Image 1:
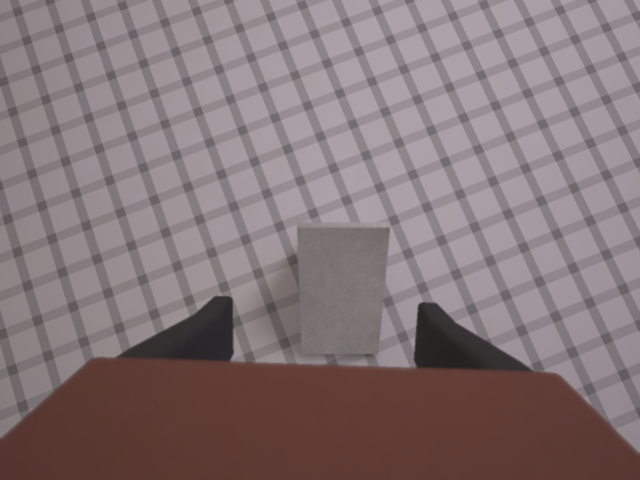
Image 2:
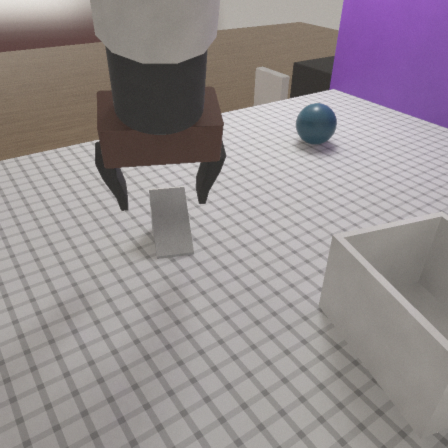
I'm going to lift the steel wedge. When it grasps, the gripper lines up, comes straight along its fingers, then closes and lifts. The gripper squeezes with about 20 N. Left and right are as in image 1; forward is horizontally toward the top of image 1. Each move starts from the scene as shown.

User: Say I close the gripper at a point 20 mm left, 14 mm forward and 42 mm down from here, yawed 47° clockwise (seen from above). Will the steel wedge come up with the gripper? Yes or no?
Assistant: No

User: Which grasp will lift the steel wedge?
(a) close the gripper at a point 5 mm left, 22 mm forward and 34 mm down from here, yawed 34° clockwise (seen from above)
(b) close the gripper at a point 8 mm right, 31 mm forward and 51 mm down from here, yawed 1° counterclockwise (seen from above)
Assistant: (b)

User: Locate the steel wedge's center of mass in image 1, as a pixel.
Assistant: [340, 276]

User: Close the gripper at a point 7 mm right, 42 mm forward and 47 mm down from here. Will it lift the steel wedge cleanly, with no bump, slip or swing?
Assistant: Yes.

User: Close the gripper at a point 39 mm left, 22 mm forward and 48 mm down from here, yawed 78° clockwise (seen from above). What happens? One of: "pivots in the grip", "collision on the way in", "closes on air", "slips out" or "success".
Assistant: closes on air

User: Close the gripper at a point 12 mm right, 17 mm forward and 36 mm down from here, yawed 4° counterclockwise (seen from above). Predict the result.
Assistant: It's held firmly, and lifts cleanly.

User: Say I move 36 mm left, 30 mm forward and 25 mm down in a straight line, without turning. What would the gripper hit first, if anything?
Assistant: The steel wedge

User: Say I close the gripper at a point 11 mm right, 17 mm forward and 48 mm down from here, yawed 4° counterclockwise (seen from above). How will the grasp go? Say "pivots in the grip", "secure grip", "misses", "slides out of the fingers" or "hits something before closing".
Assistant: secure grip

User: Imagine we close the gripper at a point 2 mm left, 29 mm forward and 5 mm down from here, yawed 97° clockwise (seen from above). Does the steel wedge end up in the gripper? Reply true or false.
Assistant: false

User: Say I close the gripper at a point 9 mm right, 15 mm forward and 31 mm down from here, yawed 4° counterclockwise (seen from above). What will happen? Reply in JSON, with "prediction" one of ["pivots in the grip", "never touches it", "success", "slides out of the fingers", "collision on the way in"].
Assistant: {"prediction": "success"}

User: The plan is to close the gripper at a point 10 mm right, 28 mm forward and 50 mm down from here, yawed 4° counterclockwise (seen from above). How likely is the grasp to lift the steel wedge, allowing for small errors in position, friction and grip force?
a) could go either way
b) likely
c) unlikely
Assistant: b
